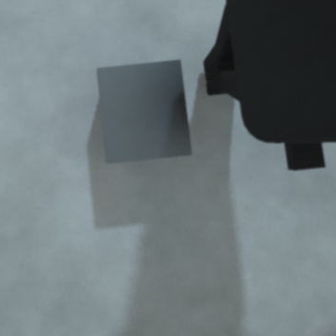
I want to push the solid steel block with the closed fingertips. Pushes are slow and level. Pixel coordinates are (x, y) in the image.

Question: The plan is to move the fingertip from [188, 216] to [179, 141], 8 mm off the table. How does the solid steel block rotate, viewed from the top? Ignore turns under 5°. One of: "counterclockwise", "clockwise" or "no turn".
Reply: counterclockwise
